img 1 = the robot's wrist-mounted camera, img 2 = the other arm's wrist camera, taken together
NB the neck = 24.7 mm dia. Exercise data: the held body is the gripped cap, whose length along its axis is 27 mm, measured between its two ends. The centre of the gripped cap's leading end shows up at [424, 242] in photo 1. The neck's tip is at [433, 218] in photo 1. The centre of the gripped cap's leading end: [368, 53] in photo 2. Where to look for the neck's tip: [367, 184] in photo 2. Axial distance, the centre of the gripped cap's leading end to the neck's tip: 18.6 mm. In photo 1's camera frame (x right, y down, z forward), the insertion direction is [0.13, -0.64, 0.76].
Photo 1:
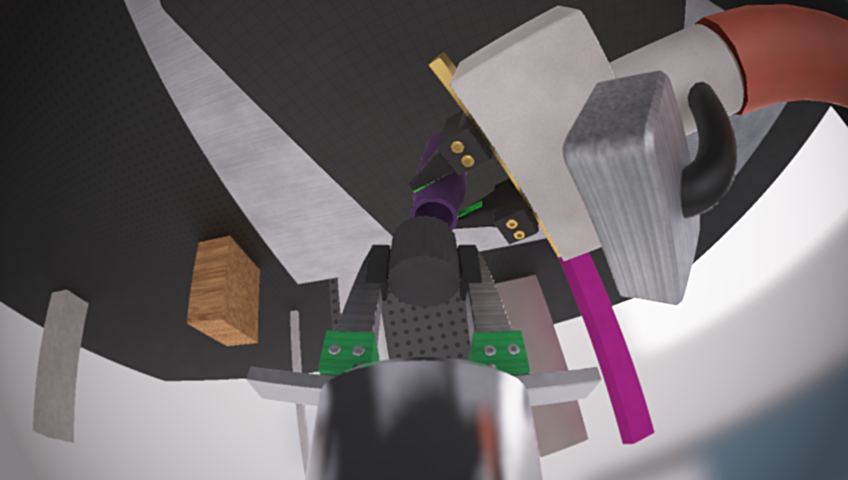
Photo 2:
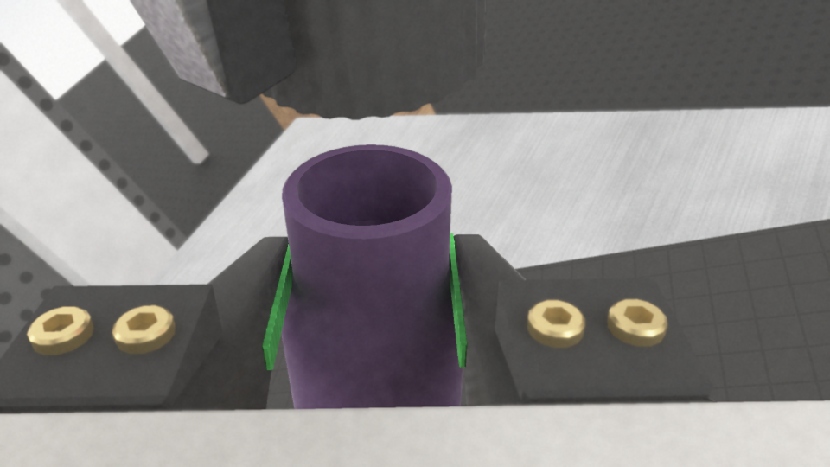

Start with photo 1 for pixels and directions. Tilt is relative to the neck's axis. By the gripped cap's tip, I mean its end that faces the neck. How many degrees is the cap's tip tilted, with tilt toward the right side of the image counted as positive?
-7°
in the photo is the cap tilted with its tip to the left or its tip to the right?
left
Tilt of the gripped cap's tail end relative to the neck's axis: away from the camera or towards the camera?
towards
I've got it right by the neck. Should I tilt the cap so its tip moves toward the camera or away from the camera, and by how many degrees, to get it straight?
Tip toward the camera, 3°
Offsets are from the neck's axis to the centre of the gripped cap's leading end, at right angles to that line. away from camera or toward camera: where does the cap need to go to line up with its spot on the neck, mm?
toward camera, 1.4 mm
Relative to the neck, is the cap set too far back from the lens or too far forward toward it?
Too far back from the lens, 1.4 mm.
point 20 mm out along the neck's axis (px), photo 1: [429, 243]
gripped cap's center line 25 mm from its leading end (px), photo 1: [424, 279]
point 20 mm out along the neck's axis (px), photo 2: [360, 51]
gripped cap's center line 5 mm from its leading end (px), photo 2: [363, 17]
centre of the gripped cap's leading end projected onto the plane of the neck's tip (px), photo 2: [373, 174]
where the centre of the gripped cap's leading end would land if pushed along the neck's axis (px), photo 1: [428, 219]
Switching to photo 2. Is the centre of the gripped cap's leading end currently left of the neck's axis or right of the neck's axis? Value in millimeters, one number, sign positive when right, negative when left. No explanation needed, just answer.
+1.0
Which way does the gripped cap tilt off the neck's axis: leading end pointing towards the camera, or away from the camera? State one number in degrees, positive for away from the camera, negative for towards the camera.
+7
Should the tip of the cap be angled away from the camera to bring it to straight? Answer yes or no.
no
